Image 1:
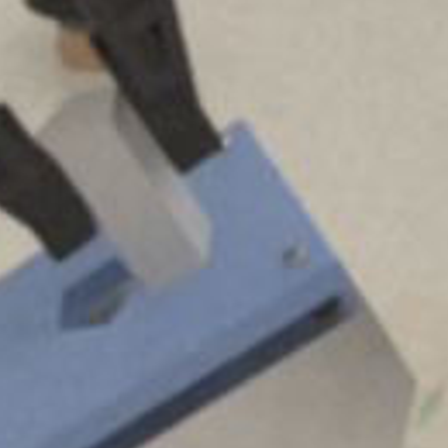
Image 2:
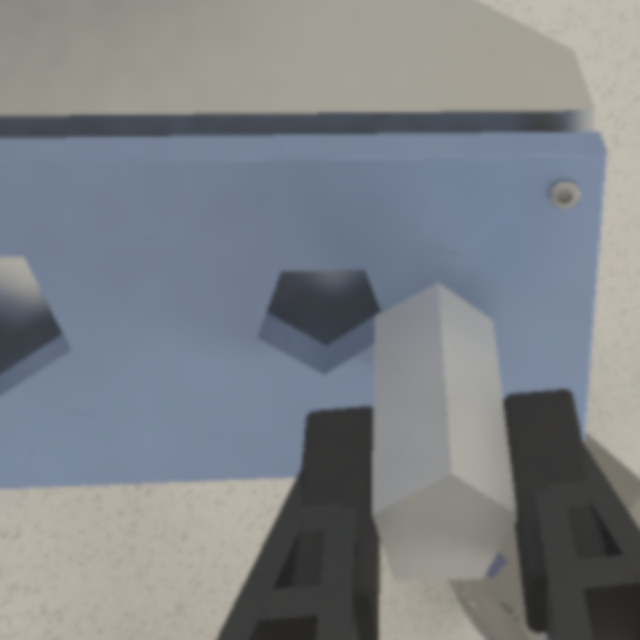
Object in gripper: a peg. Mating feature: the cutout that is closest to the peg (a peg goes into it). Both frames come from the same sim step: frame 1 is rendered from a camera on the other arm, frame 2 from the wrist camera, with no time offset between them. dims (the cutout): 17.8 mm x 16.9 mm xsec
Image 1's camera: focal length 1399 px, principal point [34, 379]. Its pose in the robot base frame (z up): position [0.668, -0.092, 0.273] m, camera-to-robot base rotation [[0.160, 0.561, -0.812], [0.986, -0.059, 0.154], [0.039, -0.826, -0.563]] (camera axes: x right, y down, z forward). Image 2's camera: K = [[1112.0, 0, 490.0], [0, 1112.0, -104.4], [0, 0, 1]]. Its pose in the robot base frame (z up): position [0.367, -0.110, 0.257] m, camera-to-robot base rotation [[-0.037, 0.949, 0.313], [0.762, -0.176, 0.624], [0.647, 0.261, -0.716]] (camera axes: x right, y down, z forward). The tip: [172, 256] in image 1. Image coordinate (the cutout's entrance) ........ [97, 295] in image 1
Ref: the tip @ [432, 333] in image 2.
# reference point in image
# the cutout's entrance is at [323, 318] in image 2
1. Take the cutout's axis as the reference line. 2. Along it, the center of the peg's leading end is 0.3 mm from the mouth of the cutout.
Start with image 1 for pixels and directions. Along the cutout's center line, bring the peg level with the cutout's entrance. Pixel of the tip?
[173, 257]
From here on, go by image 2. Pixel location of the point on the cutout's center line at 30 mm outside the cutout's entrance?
[307, 505]
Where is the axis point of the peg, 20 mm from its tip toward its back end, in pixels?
[439, 451]
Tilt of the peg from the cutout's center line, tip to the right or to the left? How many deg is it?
0 degrees
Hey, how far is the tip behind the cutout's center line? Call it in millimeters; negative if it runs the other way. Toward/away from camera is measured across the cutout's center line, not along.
+3
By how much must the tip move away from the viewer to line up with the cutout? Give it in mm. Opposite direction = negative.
-3
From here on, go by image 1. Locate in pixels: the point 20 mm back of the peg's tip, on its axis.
[112, 170]
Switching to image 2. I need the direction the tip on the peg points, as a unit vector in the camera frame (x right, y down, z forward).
[-0.09, -0.33, 0.94]
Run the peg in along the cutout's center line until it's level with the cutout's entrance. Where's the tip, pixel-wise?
[432, 332]
